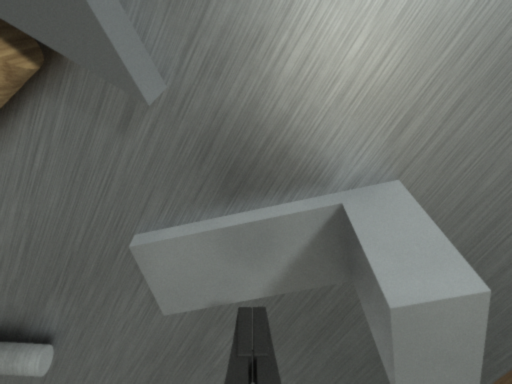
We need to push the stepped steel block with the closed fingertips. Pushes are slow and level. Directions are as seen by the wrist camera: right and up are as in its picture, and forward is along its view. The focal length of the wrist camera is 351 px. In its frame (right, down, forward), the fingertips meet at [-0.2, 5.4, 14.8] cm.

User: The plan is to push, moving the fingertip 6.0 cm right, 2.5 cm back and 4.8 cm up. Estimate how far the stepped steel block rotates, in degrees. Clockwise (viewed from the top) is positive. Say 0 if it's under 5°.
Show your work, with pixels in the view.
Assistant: The push goes from [252, 320] to [423, 208].
In the view, it goes mostly right.
The center of mass is at [340, 269]. Projected to the push's height, it's at [345, 285].
The push's line passes above the center of mass.
Pushing right, above the center of mass, turns it clockwise.
Answer: 18

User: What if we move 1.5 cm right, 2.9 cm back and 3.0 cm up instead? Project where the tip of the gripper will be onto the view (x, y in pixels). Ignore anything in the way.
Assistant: [296, 263]
